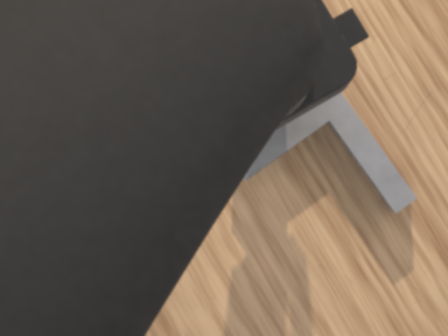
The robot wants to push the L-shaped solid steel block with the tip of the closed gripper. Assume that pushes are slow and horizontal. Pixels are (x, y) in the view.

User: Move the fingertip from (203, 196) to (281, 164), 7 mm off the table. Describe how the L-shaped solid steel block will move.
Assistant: It slides along with almost no turn.
